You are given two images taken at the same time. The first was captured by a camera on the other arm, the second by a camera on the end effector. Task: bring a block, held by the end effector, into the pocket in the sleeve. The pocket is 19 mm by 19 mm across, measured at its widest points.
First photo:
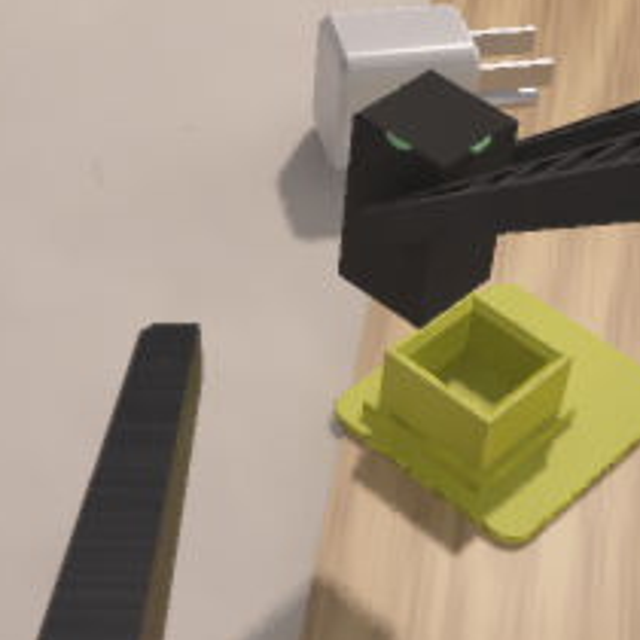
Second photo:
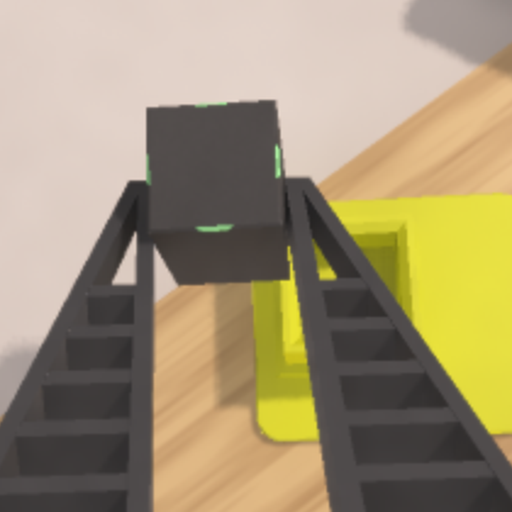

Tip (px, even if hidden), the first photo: (413, 278)
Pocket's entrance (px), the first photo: (479, 353)
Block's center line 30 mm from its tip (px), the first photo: (434, 134)
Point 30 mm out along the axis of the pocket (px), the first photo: (503, 229)
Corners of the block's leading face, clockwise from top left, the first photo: (340, 276), (408, 230), (486, 280), (419, 329)
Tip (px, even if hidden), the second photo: (232, 229)
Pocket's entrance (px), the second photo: (348, 282)
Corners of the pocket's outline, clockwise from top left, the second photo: (294, 234), (397, 229), (404, 331), (299, 335)
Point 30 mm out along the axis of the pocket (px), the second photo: (351, 240)
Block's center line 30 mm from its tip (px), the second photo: (214, 172)
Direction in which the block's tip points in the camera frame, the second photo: [0.07, 0.29, 0.95]
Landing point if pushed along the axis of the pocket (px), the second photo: (244, 268)
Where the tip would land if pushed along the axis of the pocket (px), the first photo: (397, 394)

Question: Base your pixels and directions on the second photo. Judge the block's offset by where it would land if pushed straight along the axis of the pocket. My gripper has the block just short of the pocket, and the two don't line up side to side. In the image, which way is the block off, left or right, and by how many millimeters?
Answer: Left, 19 mm

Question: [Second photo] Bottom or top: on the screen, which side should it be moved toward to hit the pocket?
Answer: bottom

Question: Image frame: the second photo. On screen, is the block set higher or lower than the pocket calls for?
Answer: higher

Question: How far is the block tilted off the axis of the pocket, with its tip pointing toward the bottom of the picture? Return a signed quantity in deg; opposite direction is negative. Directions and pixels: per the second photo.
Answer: 0
